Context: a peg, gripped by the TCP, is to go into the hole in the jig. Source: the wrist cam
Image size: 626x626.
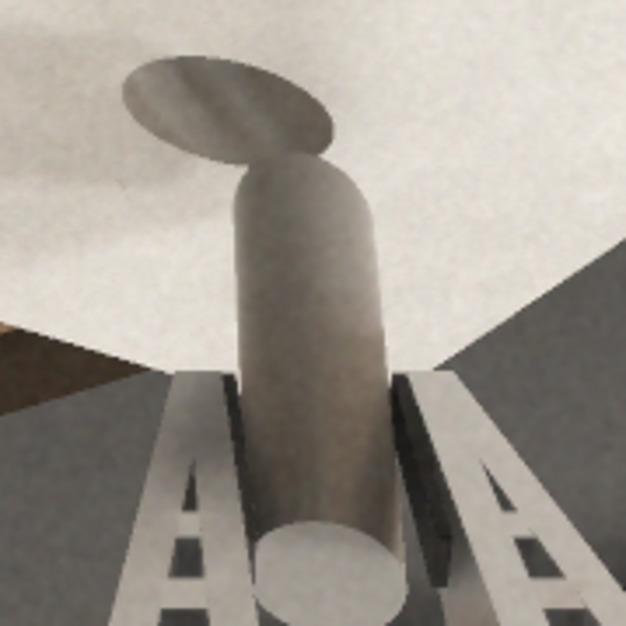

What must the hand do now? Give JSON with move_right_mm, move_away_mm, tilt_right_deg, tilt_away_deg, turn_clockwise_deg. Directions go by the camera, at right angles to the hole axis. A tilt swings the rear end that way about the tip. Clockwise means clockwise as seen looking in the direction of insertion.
{"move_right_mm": -5.5, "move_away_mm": -3.7, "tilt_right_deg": 5, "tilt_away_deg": 1, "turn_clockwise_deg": -39}
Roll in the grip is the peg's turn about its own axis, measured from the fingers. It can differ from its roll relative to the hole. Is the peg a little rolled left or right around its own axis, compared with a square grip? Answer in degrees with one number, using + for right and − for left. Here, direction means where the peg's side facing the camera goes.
-16
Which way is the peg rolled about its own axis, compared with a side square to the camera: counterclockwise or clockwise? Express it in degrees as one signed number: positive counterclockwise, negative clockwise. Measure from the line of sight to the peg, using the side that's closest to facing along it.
9
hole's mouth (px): x=230, y=114
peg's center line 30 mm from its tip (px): x=322, y=502
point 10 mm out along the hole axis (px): x=241, y=194
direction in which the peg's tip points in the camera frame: [0.01, -0.84, 0.54]
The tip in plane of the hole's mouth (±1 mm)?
no
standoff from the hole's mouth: 12.1 mm
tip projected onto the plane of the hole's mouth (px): x=289, y=128
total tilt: 5°
